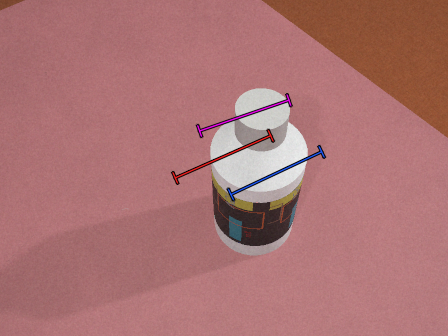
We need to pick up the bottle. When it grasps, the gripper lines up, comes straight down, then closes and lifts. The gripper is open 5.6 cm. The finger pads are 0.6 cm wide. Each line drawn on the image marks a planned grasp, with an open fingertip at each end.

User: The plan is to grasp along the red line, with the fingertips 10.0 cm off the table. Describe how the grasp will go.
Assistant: A finger hits the bottle on the way in.
